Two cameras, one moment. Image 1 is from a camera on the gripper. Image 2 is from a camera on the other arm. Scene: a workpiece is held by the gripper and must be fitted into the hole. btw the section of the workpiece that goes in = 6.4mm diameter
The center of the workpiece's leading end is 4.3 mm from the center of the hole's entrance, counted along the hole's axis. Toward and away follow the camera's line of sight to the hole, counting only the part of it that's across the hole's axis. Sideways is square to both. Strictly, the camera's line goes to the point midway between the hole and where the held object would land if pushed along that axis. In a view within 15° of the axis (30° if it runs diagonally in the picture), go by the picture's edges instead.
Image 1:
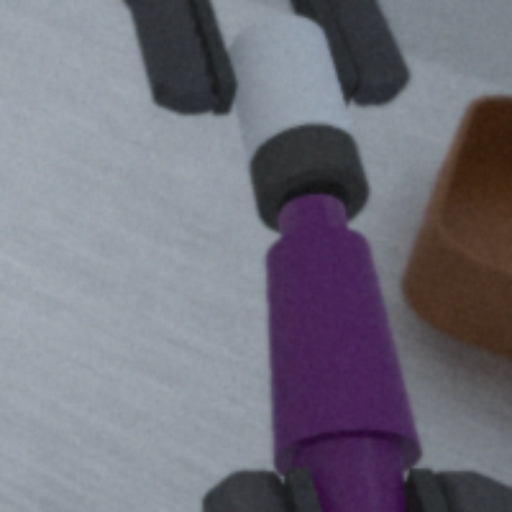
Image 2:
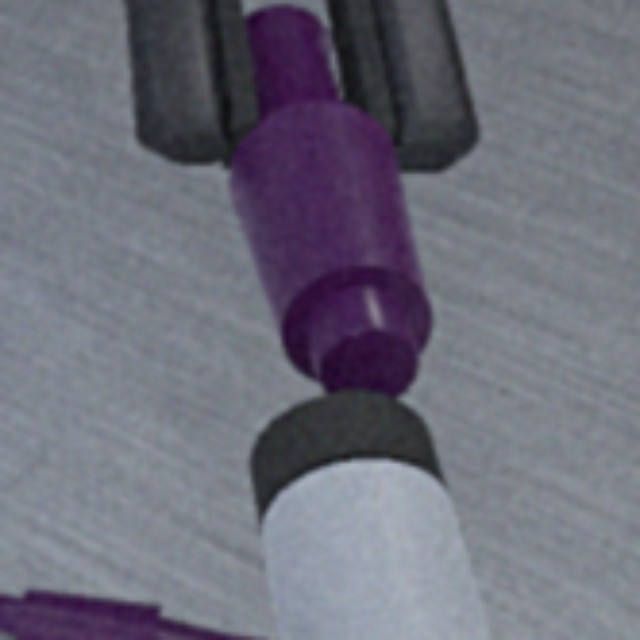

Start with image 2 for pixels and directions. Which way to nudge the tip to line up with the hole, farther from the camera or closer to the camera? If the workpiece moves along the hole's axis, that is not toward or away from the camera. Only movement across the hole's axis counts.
farther

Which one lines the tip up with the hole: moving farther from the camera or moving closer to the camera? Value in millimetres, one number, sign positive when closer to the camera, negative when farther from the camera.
-2.4

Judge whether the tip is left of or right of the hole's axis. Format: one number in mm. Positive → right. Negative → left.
+3.0

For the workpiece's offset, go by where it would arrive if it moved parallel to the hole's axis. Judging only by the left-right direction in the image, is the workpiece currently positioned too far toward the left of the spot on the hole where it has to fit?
No

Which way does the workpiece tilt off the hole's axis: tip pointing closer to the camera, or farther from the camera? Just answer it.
closer

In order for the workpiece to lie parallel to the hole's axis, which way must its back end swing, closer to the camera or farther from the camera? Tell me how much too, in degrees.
closer, 7.0°
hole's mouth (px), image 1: [313, 204]
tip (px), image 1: [311, 213]
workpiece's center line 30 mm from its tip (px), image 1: [352, 498]
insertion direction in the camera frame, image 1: [0.00, -0.79, 0.61]
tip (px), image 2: [368, 370]
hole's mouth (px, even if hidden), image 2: [339, 453]
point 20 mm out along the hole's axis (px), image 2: [293, 262]
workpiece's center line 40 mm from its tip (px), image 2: [289, 98]
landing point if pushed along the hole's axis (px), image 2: [381, 415]
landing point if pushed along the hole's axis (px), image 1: [303, 181]

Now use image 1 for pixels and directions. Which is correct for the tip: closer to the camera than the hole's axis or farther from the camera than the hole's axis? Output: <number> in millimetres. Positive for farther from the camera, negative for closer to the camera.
-3.8
